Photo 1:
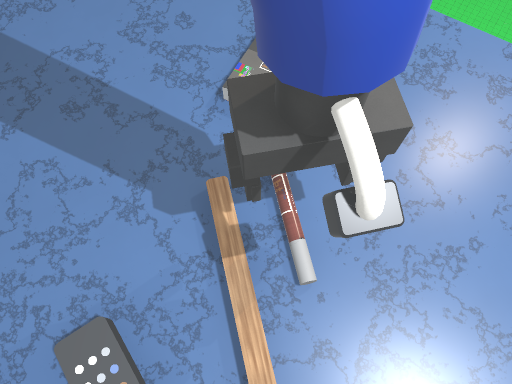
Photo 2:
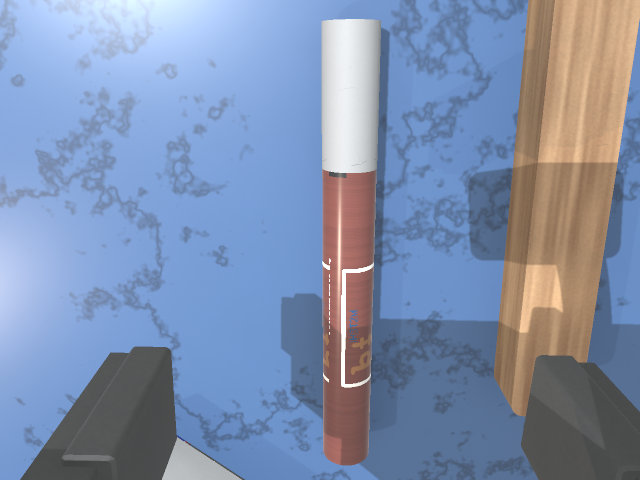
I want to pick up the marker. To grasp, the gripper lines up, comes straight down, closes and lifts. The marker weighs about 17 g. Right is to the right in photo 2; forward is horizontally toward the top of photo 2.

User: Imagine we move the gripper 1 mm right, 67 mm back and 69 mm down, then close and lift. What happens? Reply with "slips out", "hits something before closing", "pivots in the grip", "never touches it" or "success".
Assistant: success
